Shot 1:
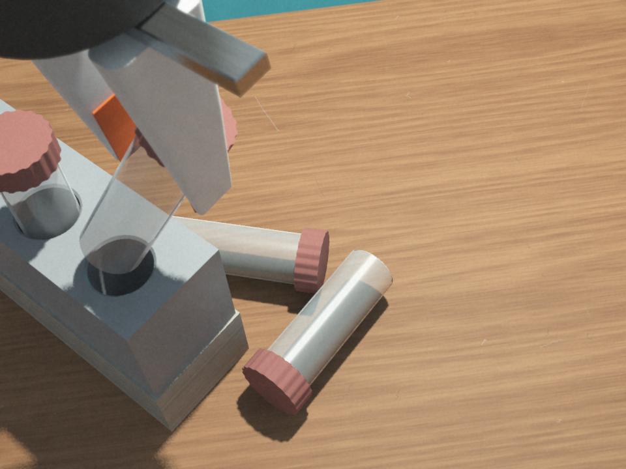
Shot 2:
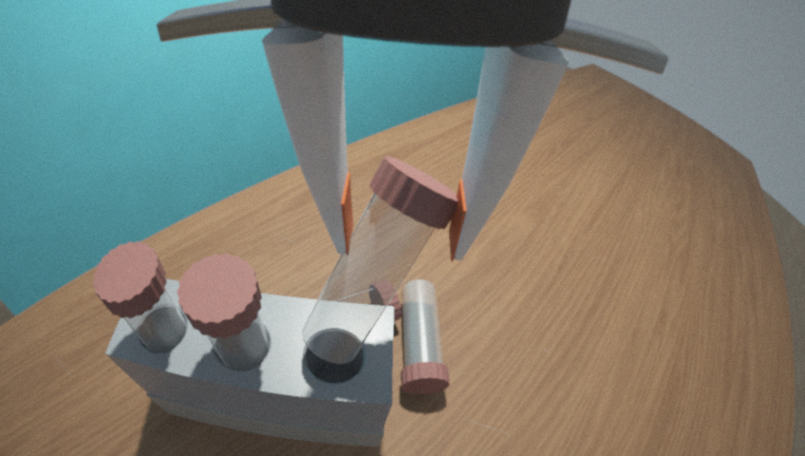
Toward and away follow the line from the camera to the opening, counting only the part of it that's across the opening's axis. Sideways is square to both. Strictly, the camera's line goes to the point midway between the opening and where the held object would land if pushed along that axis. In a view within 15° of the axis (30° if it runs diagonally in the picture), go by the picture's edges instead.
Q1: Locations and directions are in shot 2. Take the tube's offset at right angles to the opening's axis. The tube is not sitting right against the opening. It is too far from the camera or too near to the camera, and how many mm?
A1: Too far from the camera, by 1.2 mm.
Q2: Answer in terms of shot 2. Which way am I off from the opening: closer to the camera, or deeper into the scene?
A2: Deeper into the scene.
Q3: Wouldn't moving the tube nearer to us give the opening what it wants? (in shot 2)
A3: Yes
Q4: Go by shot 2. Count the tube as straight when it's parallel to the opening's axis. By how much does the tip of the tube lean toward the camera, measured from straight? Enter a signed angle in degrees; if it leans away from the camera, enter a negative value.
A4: 21°
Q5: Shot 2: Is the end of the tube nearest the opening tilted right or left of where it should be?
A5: left
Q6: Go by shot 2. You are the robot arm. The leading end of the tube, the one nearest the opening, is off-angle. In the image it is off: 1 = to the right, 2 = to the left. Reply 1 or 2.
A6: 2
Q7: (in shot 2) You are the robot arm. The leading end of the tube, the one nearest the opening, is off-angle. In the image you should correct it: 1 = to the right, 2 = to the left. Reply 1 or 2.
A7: 1
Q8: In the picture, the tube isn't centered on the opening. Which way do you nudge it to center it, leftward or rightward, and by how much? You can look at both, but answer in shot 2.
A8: Rightward, 2.4 mm
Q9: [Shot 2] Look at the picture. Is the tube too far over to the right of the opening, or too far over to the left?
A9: left
